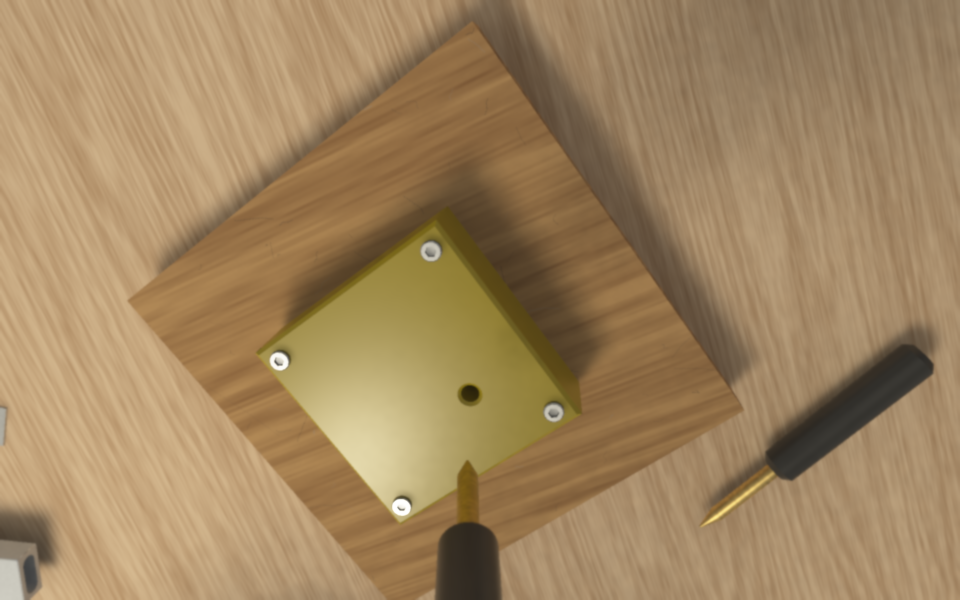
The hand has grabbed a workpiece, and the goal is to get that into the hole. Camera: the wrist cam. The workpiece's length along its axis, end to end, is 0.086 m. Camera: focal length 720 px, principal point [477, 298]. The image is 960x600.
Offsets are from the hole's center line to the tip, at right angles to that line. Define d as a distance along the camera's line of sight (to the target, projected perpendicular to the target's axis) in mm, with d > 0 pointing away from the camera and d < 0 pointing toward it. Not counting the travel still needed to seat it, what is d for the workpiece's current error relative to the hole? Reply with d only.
4
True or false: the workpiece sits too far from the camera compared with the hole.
True
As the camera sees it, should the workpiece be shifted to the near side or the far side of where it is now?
the near side
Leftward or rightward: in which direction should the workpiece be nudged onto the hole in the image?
Leftward
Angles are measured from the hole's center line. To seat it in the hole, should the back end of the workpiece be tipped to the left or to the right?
left
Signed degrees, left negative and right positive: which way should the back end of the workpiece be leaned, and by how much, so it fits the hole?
-6°
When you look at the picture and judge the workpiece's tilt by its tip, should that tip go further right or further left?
The tip should go further right.
